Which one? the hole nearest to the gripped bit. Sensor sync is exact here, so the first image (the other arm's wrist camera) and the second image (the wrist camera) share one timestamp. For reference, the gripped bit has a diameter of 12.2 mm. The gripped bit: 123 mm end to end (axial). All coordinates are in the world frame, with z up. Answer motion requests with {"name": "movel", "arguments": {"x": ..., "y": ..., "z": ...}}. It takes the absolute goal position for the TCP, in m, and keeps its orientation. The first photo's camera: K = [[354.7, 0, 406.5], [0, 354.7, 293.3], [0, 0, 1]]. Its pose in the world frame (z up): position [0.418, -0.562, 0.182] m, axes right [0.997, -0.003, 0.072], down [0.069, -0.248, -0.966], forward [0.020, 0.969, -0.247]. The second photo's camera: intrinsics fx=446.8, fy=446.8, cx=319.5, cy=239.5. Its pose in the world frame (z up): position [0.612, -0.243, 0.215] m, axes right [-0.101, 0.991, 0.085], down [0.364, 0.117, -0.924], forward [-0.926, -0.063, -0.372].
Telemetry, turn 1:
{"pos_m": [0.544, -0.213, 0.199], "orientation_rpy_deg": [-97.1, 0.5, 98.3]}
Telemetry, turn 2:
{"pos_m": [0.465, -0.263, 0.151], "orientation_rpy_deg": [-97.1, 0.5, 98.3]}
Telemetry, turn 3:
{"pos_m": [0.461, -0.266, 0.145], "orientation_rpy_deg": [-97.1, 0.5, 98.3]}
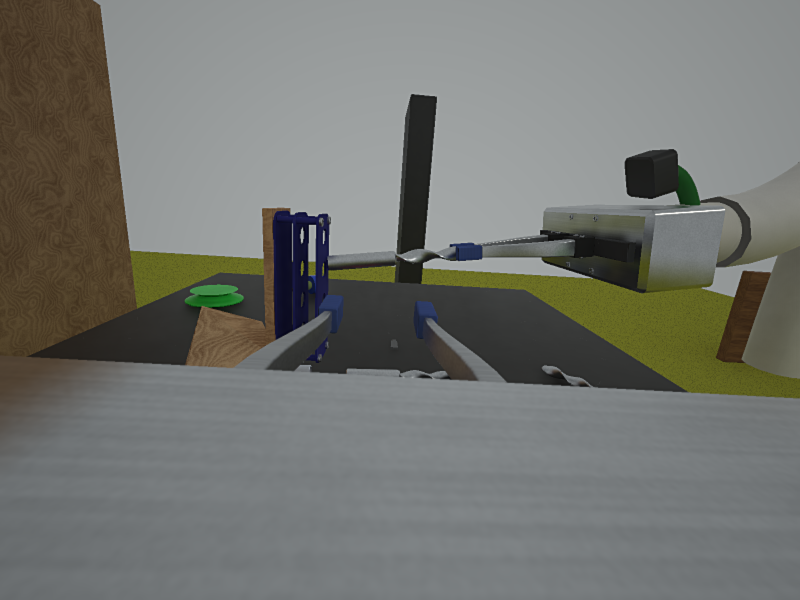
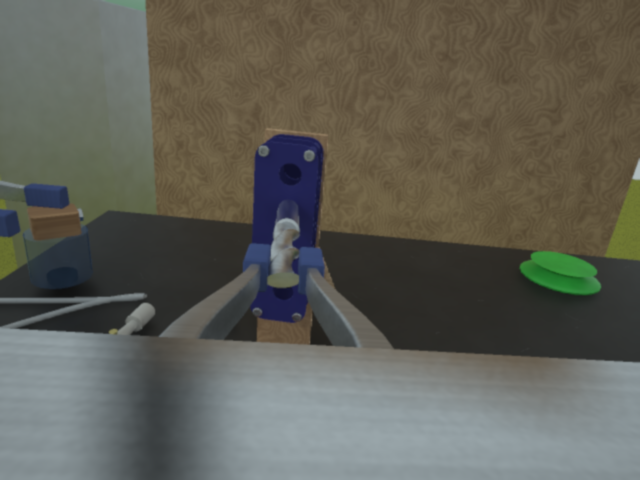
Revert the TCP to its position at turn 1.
{"name": "movel", "arguments": {"x": 0.544, "y": -0.213, "z": 0.199}}
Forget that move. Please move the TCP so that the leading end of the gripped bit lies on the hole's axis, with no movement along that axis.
{"name": "movel", "arguments": {"x": 0.461, "y": -0.267, "z": 0.140}}
